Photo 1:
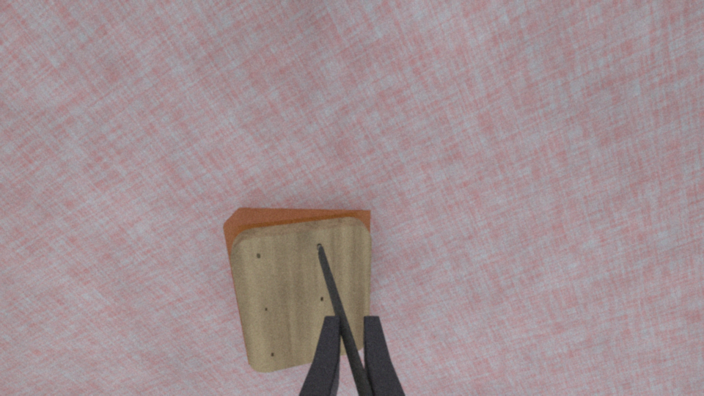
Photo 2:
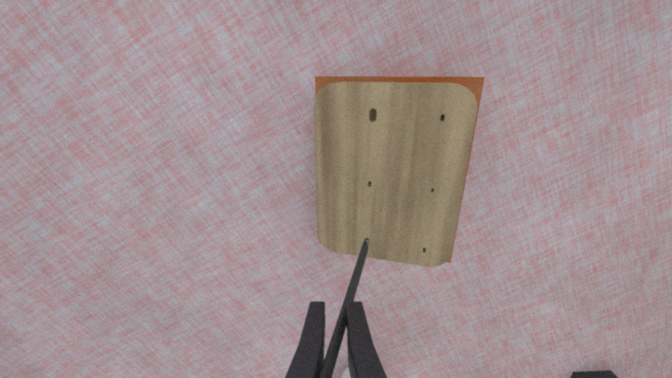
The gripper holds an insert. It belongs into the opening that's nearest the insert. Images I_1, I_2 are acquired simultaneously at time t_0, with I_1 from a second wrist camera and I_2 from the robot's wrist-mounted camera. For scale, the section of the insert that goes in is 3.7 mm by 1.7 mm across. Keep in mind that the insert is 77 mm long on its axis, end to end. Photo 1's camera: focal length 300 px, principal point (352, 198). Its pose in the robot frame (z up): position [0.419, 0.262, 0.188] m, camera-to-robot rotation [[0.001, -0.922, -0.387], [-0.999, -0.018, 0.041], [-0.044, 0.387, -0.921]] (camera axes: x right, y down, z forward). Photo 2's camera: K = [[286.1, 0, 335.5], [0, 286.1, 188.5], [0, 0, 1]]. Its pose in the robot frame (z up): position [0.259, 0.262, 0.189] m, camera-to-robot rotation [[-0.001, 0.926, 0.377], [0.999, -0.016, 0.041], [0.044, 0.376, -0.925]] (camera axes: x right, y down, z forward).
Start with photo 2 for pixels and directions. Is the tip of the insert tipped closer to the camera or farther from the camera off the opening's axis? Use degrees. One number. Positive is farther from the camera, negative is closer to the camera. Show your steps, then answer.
If it were straight, the insert would be seen about 33° from end-on
It's seen about 33° from end-on
Its rear end leans 33 - 33 = 0°
Answer: 0
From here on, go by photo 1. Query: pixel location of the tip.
(319, 248)
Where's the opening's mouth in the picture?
(319, 247)
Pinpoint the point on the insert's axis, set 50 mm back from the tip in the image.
(343, 325)
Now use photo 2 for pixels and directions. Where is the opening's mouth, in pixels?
(366, 241)
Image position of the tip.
(366, 242)
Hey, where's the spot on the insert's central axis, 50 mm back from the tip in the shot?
(343, 316)
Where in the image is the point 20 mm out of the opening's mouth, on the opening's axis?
(359, 265)
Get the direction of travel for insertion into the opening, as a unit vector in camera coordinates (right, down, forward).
[0.26, -0.36, 0.89]
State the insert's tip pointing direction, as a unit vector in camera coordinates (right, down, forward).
[0.26, -0.36, 0.89]
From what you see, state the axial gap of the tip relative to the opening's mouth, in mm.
0.8 mm
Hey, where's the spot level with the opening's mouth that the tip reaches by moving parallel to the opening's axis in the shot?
(367, 241)
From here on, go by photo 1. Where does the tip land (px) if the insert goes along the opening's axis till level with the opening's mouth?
(319, 247)
